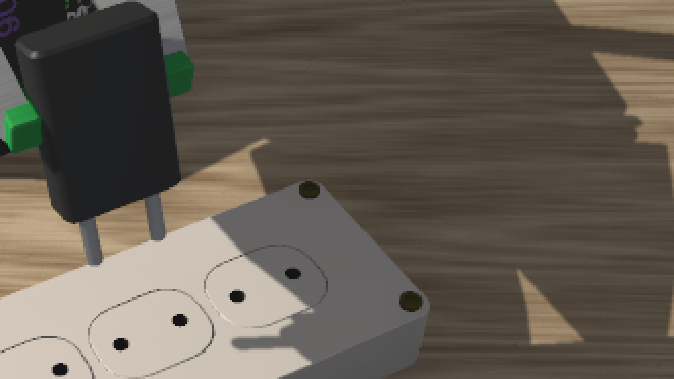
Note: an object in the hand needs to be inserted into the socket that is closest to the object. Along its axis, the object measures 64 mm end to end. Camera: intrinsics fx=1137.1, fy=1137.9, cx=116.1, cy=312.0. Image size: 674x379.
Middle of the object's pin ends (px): [127, 250]
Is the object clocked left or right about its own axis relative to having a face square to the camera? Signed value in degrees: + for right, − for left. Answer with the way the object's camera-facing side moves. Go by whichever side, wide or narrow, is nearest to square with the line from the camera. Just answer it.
+19
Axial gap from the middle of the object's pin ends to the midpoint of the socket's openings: 29.1 mm
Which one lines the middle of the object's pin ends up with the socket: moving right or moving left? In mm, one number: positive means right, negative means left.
+5.3
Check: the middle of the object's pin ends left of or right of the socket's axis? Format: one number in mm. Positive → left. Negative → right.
+5.3
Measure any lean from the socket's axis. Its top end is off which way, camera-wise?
Away from the camera.
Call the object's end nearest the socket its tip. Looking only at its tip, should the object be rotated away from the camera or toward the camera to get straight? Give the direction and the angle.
Away from the camera, 13°
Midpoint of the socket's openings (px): [150, 332]
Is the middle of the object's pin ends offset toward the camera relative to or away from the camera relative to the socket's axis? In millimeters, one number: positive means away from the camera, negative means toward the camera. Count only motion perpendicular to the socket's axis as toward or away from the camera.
+4.8
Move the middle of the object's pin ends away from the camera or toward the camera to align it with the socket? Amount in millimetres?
Toward, 4.8 mm
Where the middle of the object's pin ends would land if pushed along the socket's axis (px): [131, 320]
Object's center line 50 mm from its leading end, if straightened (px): [117, 102]
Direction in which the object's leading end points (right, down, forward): [0.16, 0.80, 0.58]
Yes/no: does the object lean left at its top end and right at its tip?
yes
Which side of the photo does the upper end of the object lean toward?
The left.
